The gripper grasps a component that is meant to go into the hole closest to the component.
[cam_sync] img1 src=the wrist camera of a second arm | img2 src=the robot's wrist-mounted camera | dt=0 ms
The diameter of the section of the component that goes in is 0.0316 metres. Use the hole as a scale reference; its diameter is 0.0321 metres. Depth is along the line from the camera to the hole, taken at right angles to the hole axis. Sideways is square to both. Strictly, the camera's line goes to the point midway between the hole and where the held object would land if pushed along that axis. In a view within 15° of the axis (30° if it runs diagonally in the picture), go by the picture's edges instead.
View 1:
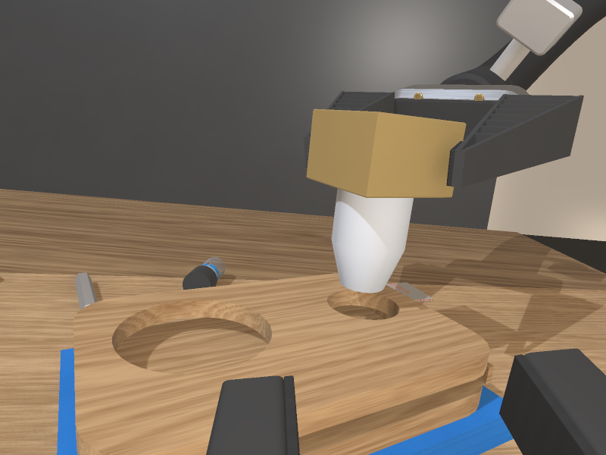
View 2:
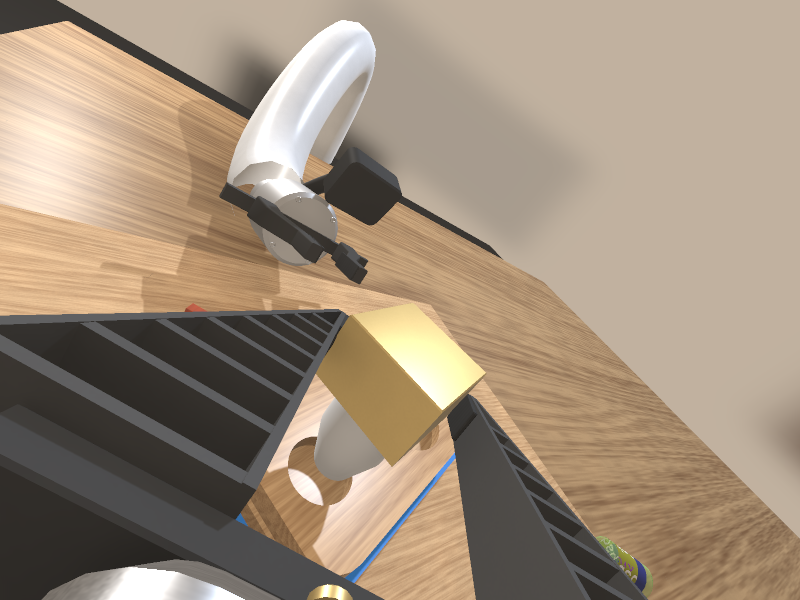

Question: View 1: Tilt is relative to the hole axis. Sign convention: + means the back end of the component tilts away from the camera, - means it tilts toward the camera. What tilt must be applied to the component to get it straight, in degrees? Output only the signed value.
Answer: +2

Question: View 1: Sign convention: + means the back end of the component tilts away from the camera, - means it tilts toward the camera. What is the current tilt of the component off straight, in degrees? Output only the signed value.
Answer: -2

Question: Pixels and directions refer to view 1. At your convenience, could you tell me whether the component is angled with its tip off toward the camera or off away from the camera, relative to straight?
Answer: Away

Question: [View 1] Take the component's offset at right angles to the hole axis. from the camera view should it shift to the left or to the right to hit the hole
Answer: to the right

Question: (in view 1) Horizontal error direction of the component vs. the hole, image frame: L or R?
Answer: L

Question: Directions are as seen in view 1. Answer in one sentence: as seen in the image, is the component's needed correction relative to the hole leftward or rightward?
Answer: Its needed correction is rightward.
